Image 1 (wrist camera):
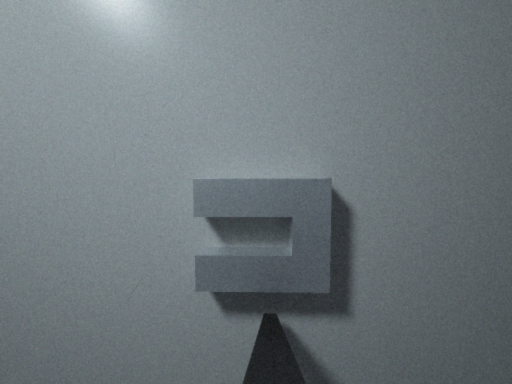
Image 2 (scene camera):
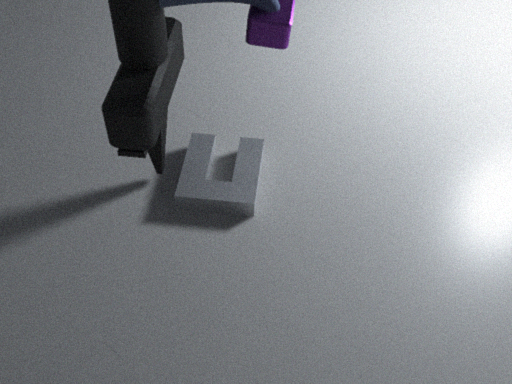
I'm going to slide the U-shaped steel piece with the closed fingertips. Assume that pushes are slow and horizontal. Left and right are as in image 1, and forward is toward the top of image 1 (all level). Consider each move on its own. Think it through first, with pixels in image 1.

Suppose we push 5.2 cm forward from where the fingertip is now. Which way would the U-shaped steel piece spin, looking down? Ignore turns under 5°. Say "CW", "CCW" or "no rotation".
Center of mass: [267, 232]
Path: [270, 316] to [270, 243]
Looking along the push, its line passes 0.1 cm right of the center of mass.
That leaves almost no lever to turn it.
Answer: no rotation

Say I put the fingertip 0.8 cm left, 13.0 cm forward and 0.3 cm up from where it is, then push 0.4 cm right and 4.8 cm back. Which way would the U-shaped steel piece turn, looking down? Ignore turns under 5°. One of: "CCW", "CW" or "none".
Center of mass: [267, 232]
Path: [258, 127] to [264, 200]
The line of the push goes through the center of mass.
That leaves almost no lever to turn it.
Answer: none

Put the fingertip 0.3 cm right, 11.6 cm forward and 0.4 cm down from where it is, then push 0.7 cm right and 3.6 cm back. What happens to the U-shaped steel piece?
Center of mass: [267, 232]
Path: [275, 150] to [285, 202]
Looking along the push, its line passes 1.6 cm left of the center of mass.
Pushing on the left turns it clockwise.
Answer: It slides, and turns clockwise by about 5° (seen from above).
